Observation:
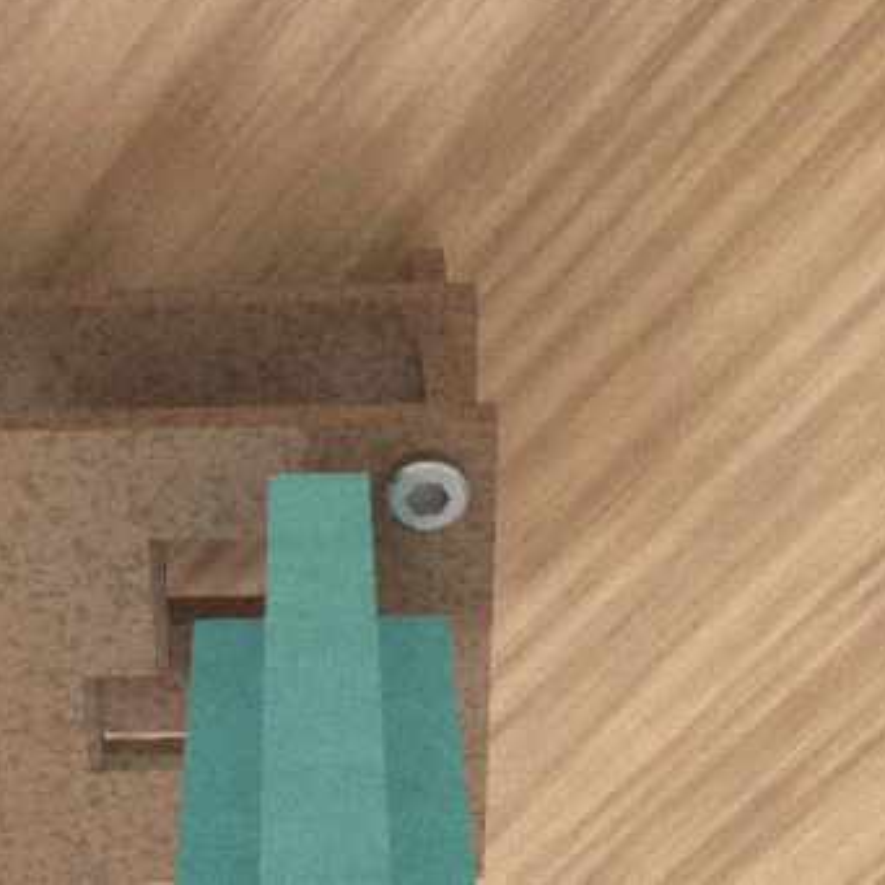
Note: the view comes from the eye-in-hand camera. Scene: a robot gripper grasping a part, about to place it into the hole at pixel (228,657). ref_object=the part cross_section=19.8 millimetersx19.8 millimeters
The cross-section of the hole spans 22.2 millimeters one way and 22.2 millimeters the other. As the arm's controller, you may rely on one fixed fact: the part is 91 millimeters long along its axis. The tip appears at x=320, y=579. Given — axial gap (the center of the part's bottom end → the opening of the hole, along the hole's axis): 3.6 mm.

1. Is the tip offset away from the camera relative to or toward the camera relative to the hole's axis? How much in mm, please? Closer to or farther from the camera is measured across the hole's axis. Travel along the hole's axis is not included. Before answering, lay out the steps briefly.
Tip at x=320, y=579, hole at x=228, y=657
Gap along the axis ≈ 3.6 mm
Pushed straight in, it lands at x=319, y=550
Its miss has a component of 108.4 px toward the camera
Scale that way ≈ 9.91 px/mm
Offset = 108.4 / 9.91 = 10.9 mm
=> Toward, 10.9 mm

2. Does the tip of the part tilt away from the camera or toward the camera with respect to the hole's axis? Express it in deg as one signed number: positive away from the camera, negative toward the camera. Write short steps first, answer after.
If it were straight, the part would be seen about 39° from end-on
It's seen about 39° from end-on
Its back end leans 39 - 39 = 0°
=> 0
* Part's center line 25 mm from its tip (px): x=324, y=821
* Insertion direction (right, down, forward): [-0.01, -0.45, 0.89]
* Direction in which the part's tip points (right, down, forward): [-0.01, -0.45, 0.89]
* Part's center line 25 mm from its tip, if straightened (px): x=324, y=821
